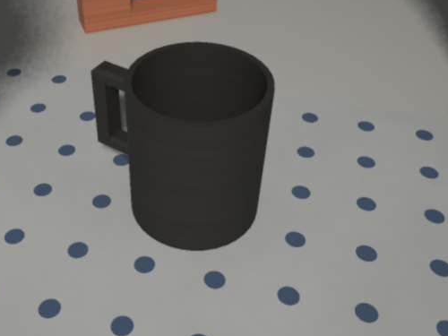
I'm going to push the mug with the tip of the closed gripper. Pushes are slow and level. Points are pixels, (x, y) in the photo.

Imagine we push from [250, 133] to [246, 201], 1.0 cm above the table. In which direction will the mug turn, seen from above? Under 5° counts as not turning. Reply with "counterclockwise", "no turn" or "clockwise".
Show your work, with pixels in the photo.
In the photo, it goes mostly down.
The center of mass is at [186, 150]. Projected to the push's height, it's at [185, 185].
The push's line passes right of the center of mass.
Pushing down, right of the center of mass, turns it clockwise.
Answer: clockwise
